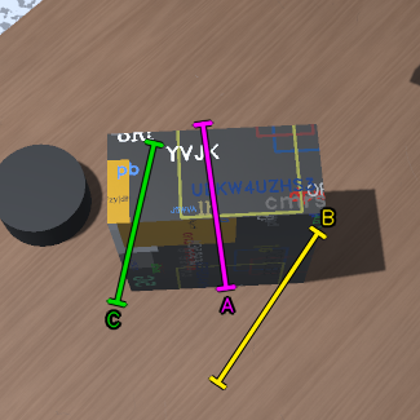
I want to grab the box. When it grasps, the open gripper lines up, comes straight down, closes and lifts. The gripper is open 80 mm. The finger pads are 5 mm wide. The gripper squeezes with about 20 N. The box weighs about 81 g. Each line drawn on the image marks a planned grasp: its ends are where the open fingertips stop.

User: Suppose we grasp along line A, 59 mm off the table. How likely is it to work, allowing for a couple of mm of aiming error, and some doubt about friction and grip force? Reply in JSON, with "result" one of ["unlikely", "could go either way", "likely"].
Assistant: {"result": "likely"}
